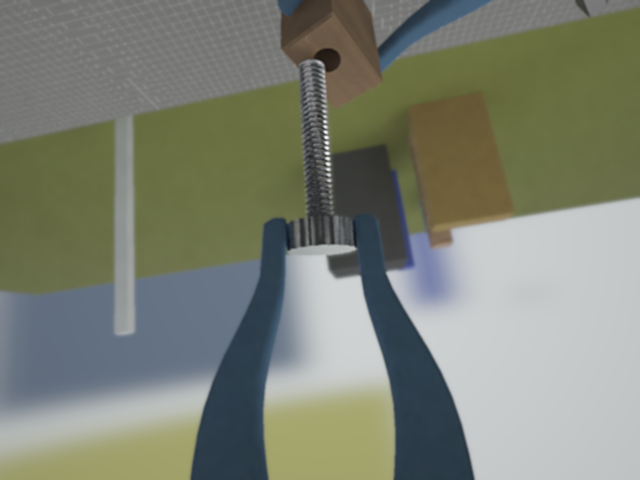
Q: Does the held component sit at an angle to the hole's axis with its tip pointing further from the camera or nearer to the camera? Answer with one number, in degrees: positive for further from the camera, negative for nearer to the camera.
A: -17
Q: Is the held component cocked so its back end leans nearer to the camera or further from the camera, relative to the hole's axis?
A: Further
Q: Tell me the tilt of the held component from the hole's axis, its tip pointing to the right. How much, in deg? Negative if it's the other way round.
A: 0
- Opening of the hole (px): [326, 60]
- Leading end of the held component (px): [311, 66]
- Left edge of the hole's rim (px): [312, 61]
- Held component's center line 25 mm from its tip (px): [315, 145]
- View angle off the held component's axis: 55°
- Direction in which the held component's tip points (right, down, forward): [-0.05, -0.98, 0.17]
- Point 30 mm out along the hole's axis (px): [332, 136]
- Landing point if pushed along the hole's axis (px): [311, 61]
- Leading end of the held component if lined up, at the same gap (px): [327, 66]
